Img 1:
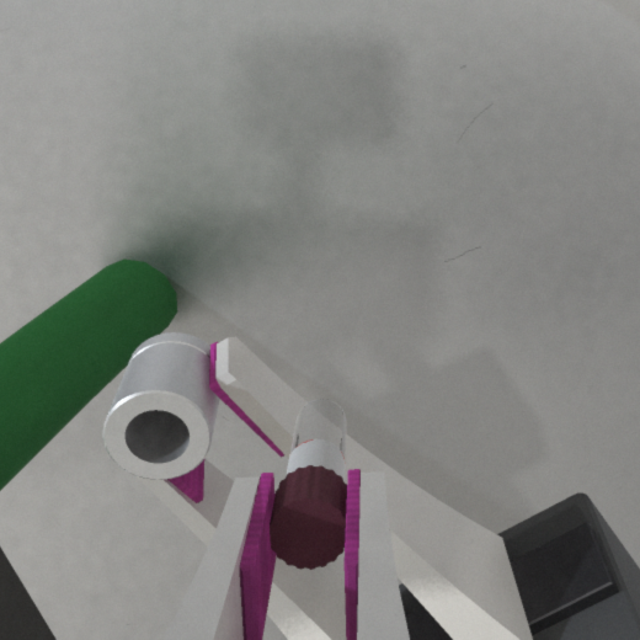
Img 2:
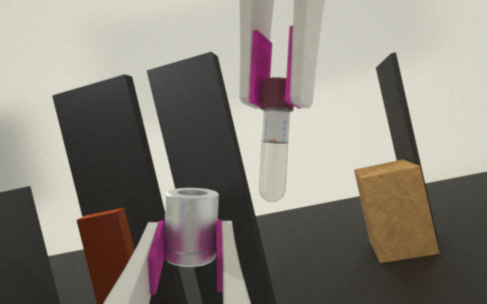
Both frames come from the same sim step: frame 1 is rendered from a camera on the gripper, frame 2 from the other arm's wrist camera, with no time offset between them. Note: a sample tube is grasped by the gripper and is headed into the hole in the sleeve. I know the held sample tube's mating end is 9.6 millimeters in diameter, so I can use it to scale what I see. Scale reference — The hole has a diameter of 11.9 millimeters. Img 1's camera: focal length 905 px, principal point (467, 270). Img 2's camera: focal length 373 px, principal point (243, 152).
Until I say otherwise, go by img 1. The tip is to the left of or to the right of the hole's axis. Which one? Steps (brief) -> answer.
Tip at (322, 413), hole at (157, 437)
Gap along the axis ≈ 0.2 mm
Pushed straight in, it lands at (322, 413)
Its miss has a component of 159.9 px right
Scale that way ≈ 5.3 px/mm
Offset = 159.9 / 5.3 = 30.2 mm
Answer: Right
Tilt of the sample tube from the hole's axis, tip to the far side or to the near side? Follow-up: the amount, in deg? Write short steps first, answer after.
Tip at (322, 413)
30 mm back along its center line: (313, 489)
If it were straight, that would be at (323, 509)
The difference has a component of 17.7 px to the near side
At about 5.13 px/mm, that's 17.7 / 5.13 = 3.5 mm
Its tail end leans asin(3.5 / 30) = 7° that way, so its tip points to the far side
Answer: 7 degrees to the far side
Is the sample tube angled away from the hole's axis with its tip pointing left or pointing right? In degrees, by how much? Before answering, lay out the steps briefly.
Tip at (322, 413)
30 mm back along its center line: (313, 489)
If it were straight, that would be at (323, 509)
The difference has a component of 12.5 px left
At about 6.12 px/mm, that's 12.5 / 6.12 = 2.0 mm
Its tail end leans asin(2.0 / 30) = 4° that way, so its tip points right
Answer: 4 degrees right
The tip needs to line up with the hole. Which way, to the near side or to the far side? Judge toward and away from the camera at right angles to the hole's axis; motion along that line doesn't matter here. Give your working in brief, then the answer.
Img 1: tip at (322, 413), hole at (157, 437)
Img 2: tip at (271, 201), hole at (192, 192)
Let g be the gap along the axis, d the offset away from img 1's camera, and s the offset to the right in img 1
s ≈ 30.2 mm
In img 1 it looks -11.1 mm out along the axis: 0.55 g + 0.82 d - 0.12 s = -11.1
In img 2 it looks -2.6 mm out along the axis: 0.98 g - 0.14 d - 0.14 s = -2.6
Solving: g = 0.3 mm, d = -9.3 mm
Answer: Far side
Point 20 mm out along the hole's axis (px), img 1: (138, 500)
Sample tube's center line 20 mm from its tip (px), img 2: (274, 145)
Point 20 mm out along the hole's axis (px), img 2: (194, 140)
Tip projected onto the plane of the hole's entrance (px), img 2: (271, 202)
